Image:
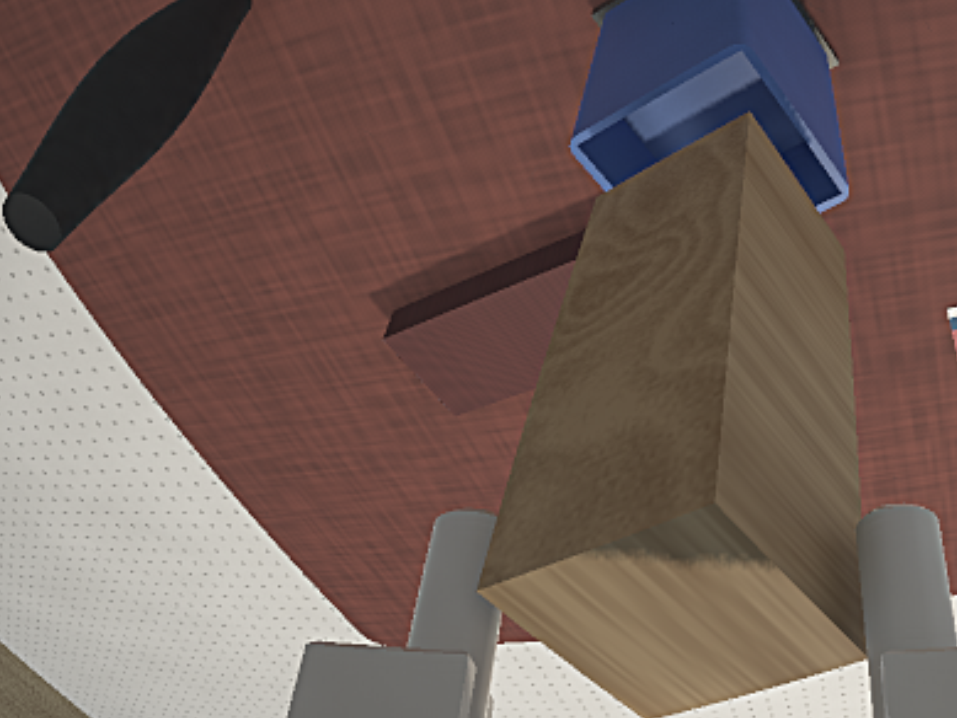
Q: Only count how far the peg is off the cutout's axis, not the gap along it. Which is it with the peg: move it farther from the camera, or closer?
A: Move it closer to the camera, 1.5 mm.

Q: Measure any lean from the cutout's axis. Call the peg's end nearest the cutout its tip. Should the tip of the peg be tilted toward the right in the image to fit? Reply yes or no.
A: no

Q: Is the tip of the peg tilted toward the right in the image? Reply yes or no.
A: yes

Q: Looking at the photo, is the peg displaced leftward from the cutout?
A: No

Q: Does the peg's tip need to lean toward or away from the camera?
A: It needs to lean toward the camera.

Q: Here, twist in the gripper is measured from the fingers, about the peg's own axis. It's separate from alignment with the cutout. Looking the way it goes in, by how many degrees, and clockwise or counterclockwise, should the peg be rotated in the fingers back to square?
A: It should be rotated 31.0° clockwise back to square.

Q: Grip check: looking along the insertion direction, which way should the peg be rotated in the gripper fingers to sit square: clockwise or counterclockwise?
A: Clockwise

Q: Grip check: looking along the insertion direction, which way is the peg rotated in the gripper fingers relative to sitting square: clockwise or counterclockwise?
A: Counterclockwise
